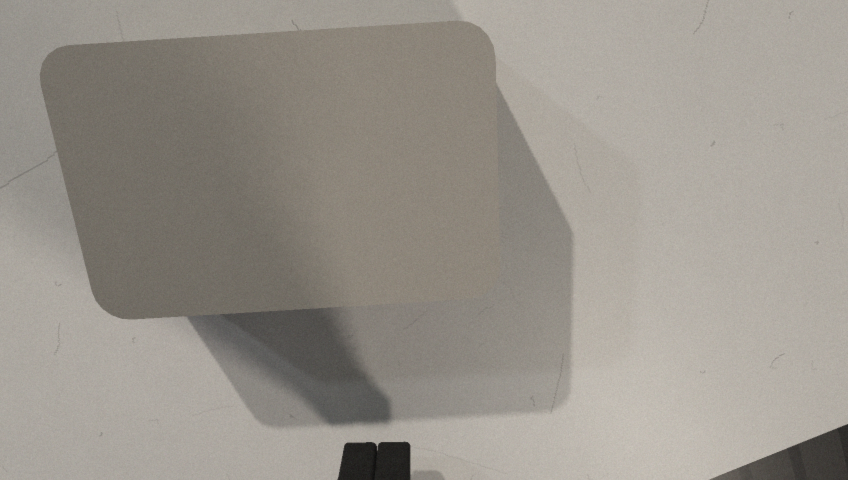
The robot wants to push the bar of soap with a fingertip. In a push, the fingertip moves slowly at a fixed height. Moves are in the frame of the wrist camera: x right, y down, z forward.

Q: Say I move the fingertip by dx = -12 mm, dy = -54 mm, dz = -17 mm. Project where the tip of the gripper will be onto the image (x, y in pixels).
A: (316, 229)

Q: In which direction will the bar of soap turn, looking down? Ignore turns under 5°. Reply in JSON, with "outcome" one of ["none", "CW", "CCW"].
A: {"outcome": "none"}

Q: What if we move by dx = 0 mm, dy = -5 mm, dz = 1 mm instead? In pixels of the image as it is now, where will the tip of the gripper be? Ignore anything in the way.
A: (378, 432)

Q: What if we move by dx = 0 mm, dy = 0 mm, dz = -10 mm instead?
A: (374, 474)

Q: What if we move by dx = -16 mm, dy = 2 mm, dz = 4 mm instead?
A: (315, 457)
